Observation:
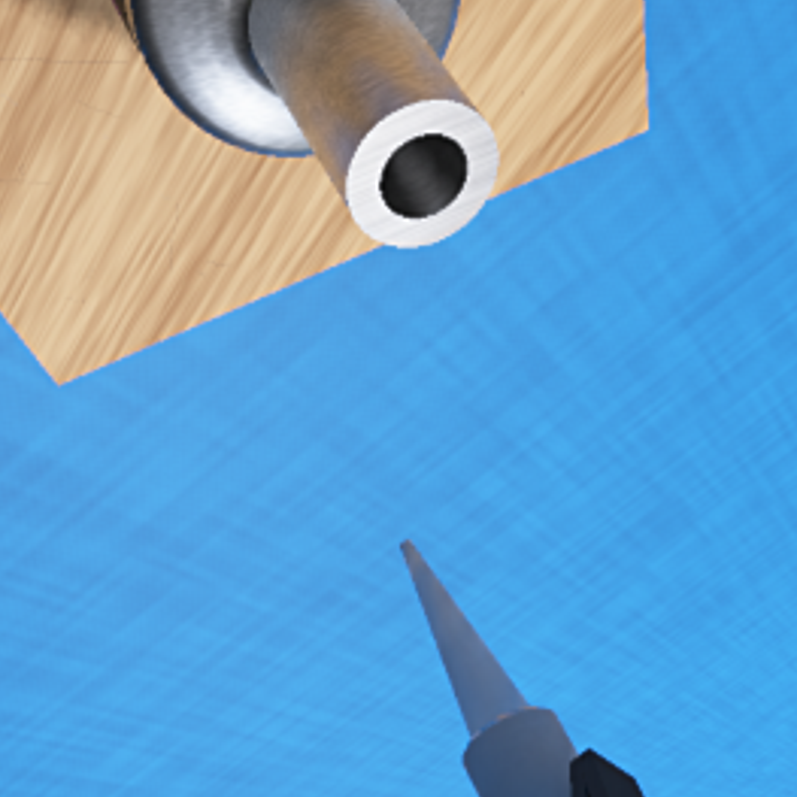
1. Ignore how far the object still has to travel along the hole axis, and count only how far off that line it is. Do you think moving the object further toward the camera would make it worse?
No

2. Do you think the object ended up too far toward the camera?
No

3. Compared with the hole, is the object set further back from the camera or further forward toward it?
Further back

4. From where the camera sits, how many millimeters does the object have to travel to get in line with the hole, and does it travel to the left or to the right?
22 mm, to the right
